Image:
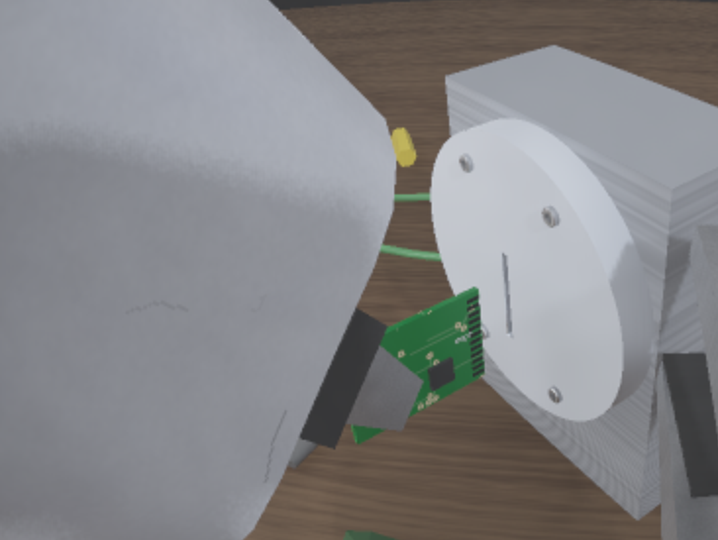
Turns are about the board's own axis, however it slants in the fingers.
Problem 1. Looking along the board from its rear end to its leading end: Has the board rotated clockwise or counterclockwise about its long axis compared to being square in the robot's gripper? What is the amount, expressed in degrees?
Clockwise, 4°
